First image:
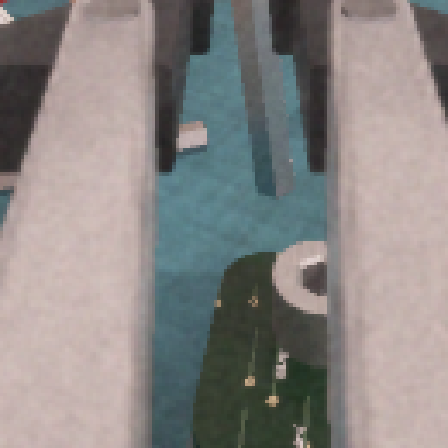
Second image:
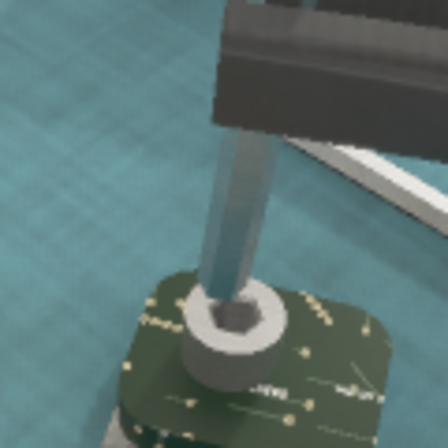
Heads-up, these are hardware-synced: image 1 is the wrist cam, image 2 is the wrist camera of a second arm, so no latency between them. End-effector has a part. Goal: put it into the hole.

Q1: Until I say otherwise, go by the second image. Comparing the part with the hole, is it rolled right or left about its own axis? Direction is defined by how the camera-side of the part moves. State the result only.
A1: Right
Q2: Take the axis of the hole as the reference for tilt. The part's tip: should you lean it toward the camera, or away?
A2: toward
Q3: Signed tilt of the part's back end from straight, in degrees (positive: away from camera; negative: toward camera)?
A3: -7°
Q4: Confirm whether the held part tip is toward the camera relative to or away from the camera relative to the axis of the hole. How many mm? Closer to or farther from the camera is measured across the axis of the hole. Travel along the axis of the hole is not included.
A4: 7 mm toward
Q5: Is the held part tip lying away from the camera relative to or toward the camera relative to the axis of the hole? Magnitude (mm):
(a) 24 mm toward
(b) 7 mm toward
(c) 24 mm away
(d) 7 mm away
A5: b
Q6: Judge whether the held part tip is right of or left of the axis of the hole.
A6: Left
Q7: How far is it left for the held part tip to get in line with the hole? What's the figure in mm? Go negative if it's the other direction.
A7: -3
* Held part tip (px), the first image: (275, 185)
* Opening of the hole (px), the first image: (321, 275)
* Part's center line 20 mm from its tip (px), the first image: (261, 74)
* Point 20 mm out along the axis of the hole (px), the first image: (323, 162)
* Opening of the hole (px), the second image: (235, 313)
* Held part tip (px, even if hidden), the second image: (221, 283)
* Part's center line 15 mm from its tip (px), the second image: (236, 215)
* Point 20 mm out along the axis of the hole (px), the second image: (250, 218)
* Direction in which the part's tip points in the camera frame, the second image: [-0.10, 0.56, 0.82]
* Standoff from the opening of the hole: 14 mm
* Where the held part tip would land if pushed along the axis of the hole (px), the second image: (212, 347)
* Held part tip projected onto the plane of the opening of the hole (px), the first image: (275, 262)
